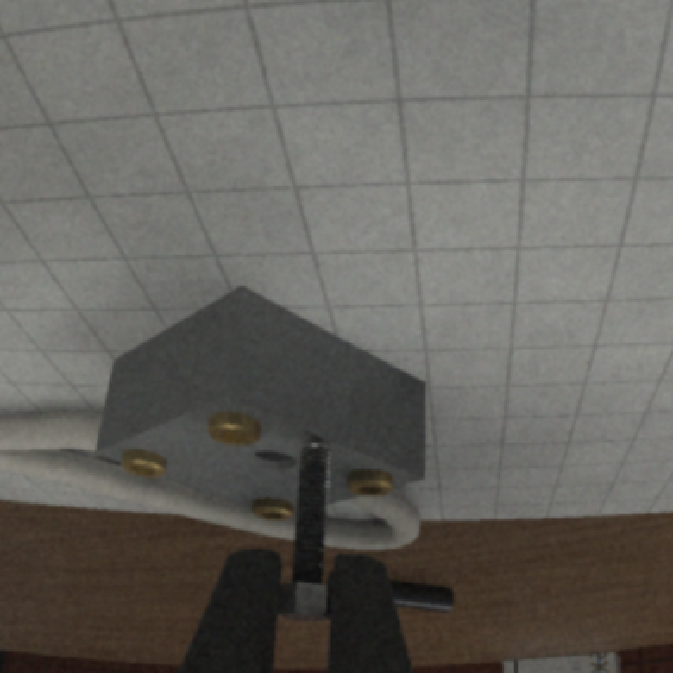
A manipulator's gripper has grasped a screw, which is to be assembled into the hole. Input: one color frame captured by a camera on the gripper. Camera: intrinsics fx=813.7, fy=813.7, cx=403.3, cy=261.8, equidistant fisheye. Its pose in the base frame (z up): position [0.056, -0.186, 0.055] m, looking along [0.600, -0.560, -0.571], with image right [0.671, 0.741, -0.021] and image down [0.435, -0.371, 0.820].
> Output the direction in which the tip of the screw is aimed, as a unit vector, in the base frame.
[0.00, 0.00, -1.00]
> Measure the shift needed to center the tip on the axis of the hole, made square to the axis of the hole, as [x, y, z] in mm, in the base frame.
[1.4, -10.9, 0.0]
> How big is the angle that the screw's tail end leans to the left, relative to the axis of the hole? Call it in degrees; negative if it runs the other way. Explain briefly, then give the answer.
Tip at x=316, y=448
20 mm back along its center line: x=305, y=601
If it were straight, that would be at x=305, y=601
The difference has a component of 0.1 px to the right
At about 8.4 px/mm, that's 0.1 / 8.4 = 0.0 mm
Its tail end leans asin(0.0 / 20) = 0° that way
Answer: 0
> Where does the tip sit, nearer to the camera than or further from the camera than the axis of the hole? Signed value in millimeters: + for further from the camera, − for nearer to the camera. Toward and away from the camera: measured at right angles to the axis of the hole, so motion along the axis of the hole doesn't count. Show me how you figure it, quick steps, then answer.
Tip at x=316, y=448, hole at x=271, y=460
Gap along the axis ≈ 1.3 mm
Pushed straight in, it lands at x=316, y=439
Its miss has a component of 24.9 px nearer to the camera
Scale that way ≈ 2.67 px/mm
Offset = 24.9 / 2.67 = 9.3 mm
Answer: -9.3
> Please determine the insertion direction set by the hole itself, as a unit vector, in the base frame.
[0.00, 0.00, -1.00]
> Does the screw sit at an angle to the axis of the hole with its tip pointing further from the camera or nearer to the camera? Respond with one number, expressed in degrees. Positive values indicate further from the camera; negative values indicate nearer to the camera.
0
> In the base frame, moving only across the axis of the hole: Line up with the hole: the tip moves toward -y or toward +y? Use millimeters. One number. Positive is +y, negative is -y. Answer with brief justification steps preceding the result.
Move to the right ≈ -5.8 mm, along [0.78, 0.63, 0.00]
Move further from the camera ≈ 9.3 mm, along [0.63, -0.78, 0.00]
y: -5.8 × 0.63 + 9.3 × -0.78 = -10.9 mm
Answer: -10.9
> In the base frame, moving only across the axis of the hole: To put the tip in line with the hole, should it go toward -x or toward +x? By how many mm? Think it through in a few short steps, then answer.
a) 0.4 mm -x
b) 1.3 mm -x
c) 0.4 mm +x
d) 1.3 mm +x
Move to the right ≈ -5.8 mm, along [0.78, 0.63, 0.00]
Move further from the camera ≈ 9.3 mm, along [0.63, -0.78, 0.00]
x: -5.8 × 0.78 + 9.3 × 0.63 = 1.3 mm
Answer: d
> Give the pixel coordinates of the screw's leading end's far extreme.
x=315, y=454
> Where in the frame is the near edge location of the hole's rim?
x=272, y=453
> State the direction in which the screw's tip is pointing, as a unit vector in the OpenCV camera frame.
[0.02, -0.82, 0.57]
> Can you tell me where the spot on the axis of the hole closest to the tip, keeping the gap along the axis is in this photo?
x=271, y=468
